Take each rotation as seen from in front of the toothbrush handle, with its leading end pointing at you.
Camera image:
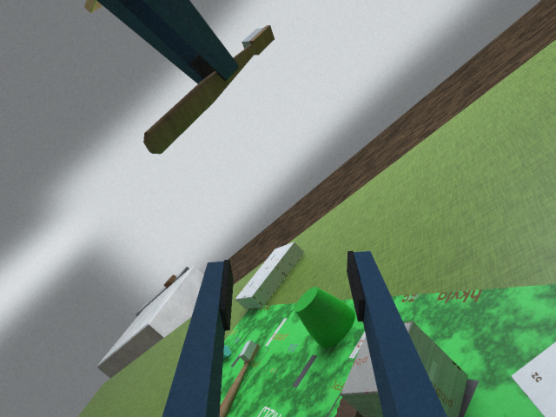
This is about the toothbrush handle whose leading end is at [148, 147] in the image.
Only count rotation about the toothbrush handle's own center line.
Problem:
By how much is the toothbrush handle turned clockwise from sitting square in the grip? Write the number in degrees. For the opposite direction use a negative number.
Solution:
30

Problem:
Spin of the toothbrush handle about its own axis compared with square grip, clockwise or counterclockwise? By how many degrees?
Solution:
Clockwise, 30°
